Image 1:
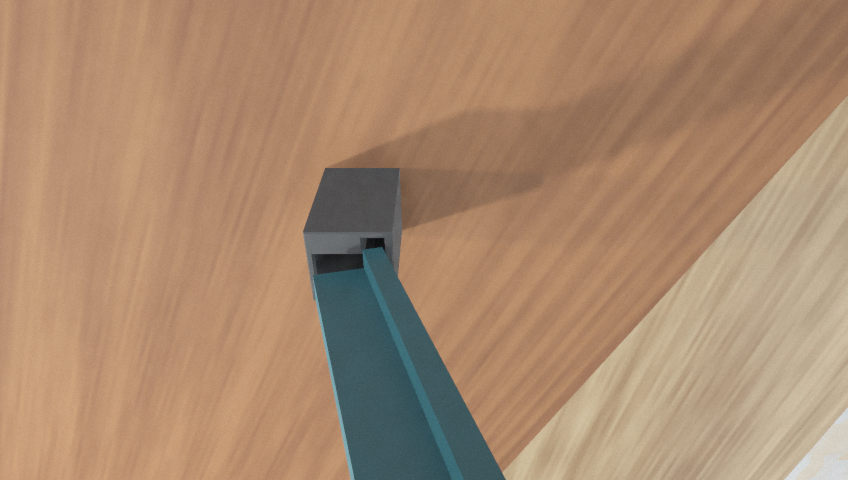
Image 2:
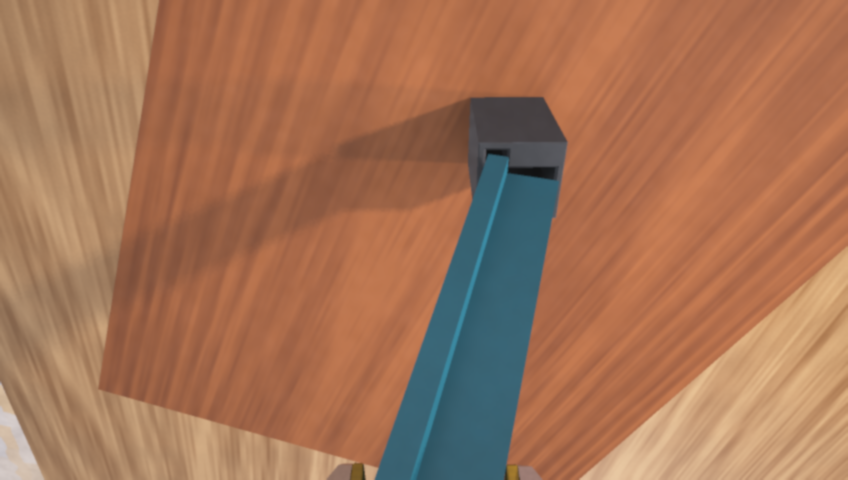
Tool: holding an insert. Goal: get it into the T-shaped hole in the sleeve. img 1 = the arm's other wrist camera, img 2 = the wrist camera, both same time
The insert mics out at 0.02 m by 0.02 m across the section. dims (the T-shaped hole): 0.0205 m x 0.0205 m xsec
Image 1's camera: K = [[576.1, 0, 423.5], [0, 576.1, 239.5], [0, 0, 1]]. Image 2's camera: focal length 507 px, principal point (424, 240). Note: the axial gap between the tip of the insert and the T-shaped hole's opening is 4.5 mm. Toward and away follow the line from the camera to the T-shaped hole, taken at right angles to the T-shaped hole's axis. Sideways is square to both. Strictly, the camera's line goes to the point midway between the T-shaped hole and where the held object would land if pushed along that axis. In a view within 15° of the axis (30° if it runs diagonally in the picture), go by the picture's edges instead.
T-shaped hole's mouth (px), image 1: (350, 268)
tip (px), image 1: (349, 282)
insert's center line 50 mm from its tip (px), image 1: (382, 381)
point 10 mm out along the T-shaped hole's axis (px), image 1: (346, 290)
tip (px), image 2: (522, 184)
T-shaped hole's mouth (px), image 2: (519, 182)
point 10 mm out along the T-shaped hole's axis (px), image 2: (524, 199)
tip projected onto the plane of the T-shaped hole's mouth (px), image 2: (519, 177)
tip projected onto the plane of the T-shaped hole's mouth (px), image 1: (351, 272)
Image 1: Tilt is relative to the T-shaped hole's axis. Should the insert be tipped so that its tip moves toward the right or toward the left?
Its tip should move toward the right.
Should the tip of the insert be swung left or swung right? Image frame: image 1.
It should be swung right.
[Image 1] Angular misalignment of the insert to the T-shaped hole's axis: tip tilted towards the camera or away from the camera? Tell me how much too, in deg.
away, 16.4 degrees
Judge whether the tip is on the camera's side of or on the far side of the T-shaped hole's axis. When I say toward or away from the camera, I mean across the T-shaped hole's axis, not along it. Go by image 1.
far side
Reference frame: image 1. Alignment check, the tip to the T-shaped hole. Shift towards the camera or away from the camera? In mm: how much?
towards, 1.6 mm
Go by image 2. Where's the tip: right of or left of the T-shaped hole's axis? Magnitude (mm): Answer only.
right, 0.6 mm
